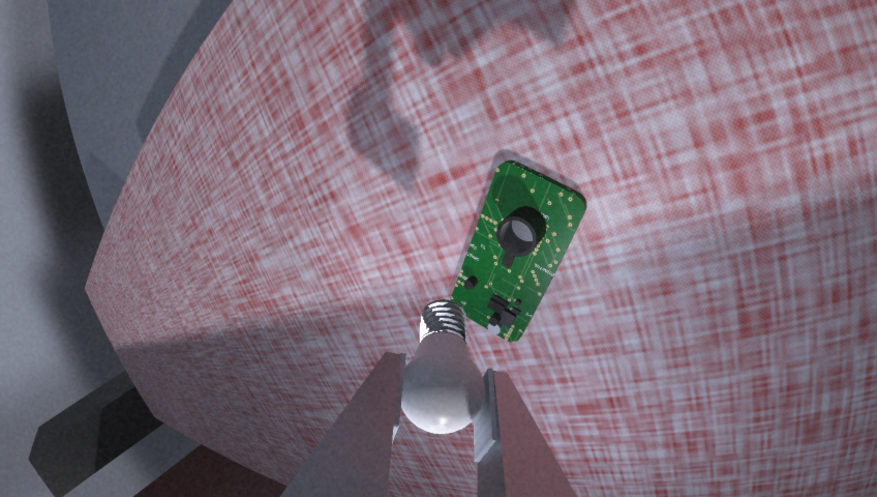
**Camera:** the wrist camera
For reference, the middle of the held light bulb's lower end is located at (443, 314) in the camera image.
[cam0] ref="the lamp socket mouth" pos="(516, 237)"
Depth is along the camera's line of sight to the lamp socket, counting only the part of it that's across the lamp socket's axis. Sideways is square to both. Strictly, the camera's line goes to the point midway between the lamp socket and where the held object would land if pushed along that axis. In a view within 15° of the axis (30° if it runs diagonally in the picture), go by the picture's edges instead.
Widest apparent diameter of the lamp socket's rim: 35 px
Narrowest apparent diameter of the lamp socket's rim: 30 px
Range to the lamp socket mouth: 18.5 cm
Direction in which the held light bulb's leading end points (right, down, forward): [0.03, -0.60, 0.80]
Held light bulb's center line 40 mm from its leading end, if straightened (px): (363, 392)
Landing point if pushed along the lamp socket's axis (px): (518, 238)
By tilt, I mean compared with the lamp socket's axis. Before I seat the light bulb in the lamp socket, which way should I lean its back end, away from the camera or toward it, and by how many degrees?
Away from the camera, by 9 degrees.
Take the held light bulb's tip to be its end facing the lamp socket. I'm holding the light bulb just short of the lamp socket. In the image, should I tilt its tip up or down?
Down
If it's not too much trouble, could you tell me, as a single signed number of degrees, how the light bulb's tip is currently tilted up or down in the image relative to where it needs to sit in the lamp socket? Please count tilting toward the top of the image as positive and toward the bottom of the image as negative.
+29°
